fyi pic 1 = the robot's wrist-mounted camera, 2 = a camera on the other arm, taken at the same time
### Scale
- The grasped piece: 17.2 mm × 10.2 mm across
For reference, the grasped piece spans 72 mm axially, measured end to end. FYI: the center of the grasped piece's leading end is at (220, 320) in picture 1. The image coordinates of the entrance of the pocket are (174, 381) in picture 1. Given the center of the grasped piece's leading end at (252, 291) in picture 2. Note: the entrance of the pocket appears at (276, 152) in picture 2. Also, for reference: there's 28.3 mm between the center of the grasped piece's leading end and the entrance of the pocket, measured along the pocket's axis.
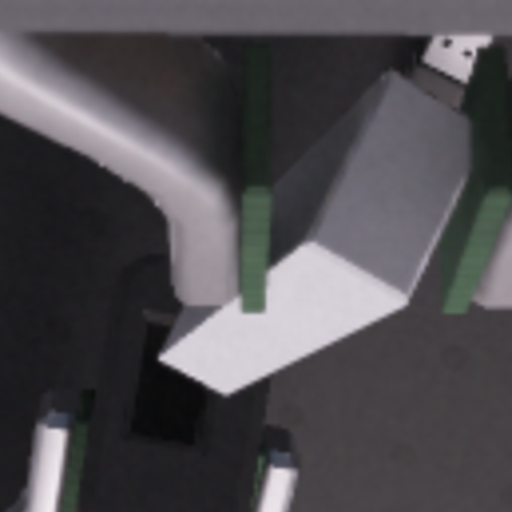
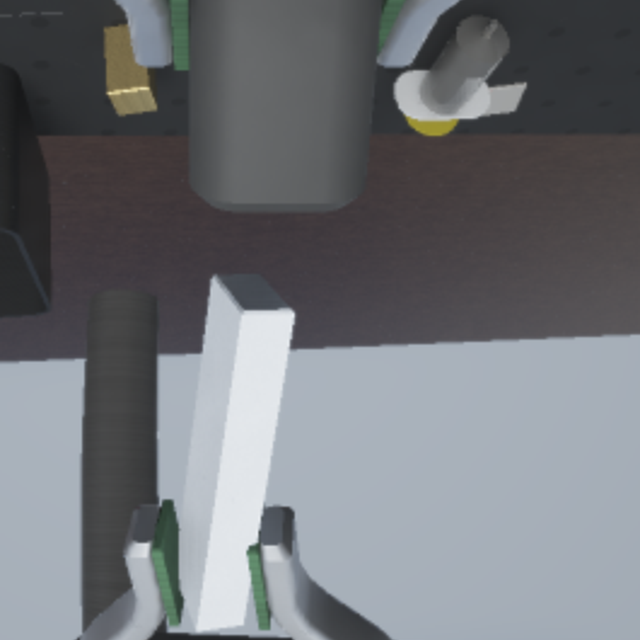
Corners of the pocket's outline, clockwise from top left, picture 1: (148, 319), (218, 332), (200, 444), (130, 431)
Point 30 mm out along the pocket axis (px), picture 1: (194, 323)
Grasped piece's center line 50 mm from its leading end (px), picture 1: (326, 240)
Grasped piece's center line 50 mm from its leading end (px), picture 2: (219, 514)
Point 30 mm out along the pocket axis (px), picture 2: (270, 303)
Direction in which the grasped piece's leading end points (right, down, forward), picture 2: [0.11, -0.94, -0.33]
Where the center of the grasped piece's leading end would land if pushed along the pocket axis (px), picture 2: (256, 148)
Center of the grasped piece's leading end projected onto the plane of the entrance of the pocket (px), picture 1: (198, 375)
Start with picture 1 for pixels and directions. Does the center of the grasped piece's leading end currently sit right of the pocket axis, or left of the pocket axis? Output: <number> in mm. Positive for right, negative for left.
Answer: 3.0
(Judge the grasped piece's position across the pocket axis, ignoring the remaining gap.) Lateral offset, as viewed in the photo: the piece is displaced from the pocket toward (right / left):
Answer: Right
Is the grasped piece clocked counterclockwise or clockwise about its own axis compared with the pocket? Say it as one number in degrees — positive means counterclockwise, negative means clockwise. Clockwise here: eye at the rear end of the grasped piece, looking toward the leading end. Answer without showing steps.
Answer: -17
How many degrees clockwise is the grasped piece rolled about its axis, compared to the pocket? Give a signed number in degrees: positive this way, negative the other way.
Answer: 17
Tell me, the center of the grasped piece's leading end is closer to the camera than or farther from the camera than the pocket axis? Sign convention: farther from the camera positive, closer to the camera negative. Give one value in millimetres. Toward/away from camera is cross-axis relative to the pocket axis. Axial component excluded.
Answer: 2.2
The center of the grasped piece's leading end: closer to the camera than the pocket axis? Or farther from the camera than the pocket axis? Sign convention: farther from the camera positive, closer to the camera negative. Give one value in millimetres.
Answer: 2.2
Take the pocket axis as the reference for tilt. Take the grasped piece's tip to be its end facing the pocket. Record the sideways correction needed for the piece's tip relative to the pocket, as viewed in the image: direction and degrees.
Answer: Right, 8°
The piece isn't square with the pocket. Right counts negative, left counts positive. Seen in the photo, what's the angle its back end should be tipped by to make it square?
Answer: 8°
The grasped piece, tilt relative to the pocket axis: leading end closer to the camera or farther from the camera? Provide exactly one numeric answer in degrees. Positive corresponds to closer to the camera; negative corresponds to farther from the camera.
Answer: -6
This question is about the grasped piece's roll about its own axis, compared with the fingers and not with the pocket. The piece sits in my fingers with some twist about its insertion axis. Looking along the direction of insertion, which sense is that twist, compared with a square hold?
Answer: Clockwise
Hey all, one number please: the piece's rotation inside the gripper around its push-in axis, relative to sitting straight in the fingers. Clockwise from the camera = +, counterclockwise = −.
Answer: 27°
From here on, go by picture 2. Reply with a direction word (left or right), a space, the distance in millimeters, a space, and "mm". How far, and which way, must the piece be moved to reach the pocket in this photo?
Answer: right 3.5 mm
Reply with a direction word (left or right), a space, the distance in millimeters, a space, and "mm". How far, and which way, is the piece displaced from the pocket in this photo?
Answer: left 3.5 mm
